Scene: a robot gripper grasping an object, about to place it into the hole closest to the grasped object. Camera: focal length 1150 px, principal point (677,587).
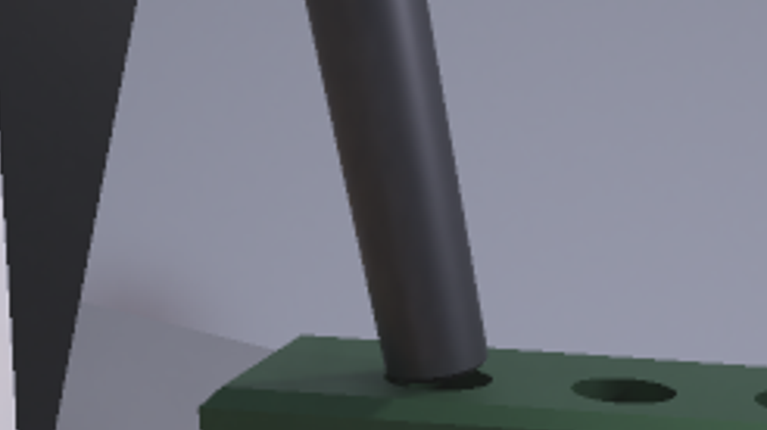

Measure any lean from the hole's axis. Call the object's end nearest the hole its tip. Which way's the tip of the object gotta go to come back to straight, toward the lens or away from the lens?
Toward
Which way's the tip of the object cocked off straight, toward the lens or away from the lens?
Away
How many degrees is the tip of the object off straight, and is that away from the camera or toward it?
4°, away from the camera
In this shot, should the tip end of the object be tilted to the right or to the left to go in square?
It should be tilted to the left.
